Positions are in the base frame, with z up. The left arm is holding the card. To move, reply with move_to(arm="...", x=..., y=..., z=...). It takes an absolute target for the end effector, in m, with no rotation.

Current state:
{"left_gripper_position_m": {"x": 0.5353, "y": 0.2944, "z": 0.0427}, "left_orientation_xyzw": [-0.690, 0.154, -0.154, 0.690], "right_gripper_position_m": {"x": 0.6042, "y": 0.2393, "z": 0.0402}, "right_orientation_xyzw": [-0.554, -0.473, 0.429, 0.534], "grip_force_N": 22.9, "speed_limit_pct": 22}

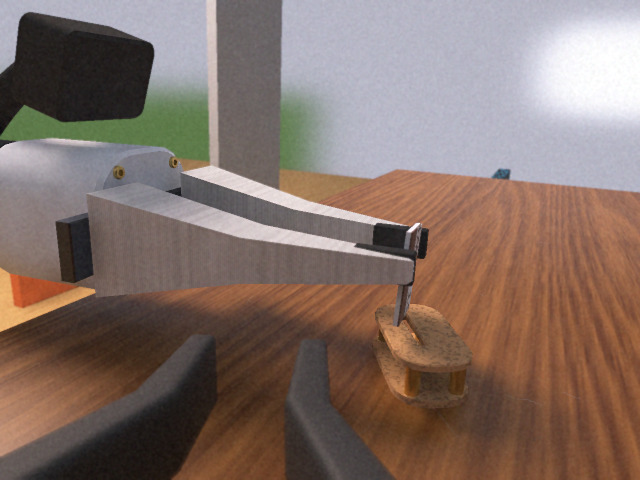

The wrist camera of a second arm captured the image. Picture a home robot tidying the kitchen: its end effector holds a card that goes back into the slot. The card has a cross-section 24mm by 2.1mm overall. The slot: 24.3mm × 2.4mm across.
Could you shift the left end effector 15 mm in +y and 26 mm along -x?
move_to(arm="left", x=0.5093, y=0.3094, z=0.0427)
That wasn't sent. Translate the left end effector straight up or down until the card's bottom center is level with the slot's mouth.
move_to(arm="left", x=0.5353, y=0.2944, z=0.0377)
